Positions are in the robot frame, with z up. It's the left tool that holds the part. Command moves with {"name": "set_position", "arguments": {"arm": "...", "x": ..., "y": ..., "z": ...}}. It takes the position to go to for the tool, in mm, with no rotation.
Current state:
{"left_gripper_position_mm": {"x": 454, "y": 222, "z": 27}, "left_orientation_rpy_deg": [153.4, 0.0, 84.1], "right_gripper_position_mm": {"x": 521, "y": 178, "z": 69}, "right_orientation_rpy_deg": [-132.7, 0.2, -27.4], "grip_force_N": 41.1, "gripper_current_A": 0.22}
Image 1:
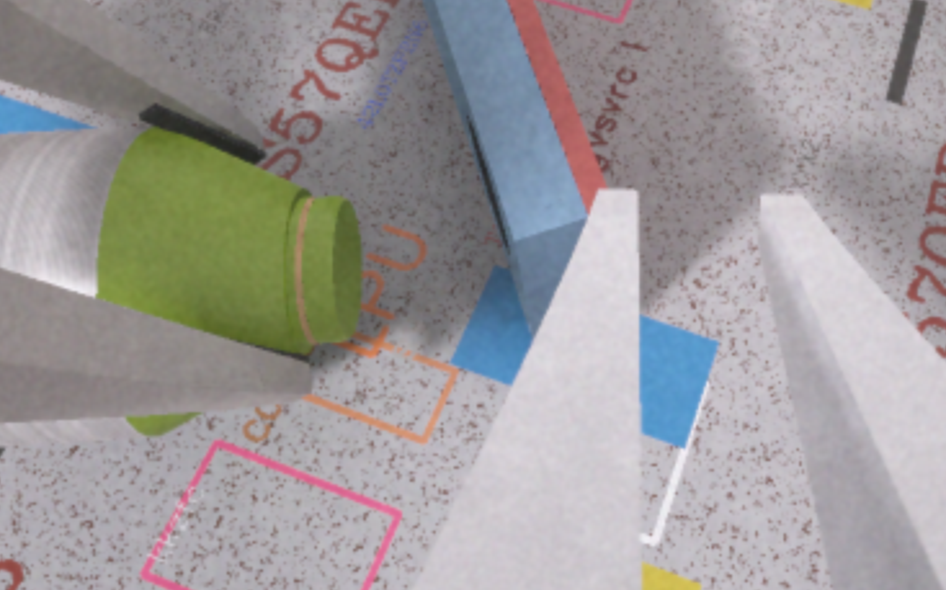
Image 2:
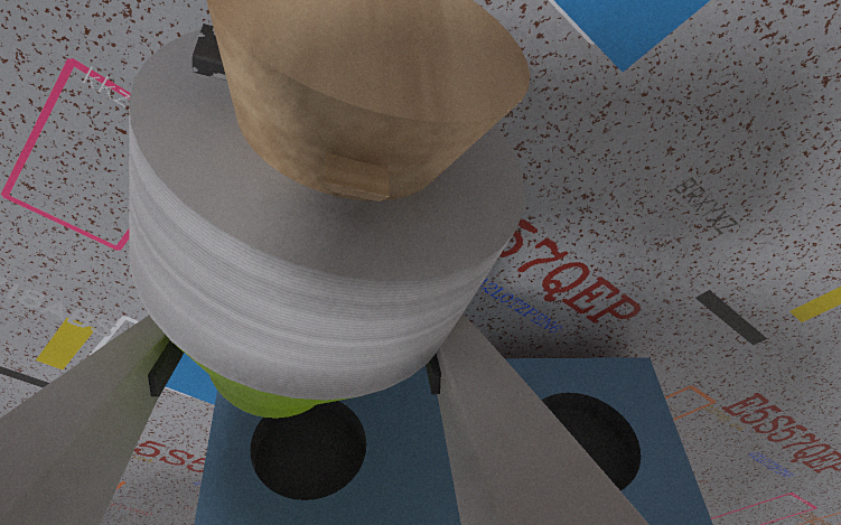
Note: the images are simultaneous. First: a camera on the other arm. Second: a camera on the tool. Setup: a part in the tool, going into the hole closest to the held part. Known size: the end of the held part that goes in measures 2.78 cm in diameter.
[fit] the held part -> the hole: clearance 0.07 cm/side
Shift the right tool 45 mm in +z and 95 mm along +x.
{"name": "set_position", "arguments": {"arm": "right", "x": 616, "y": 178, "z": 114}}
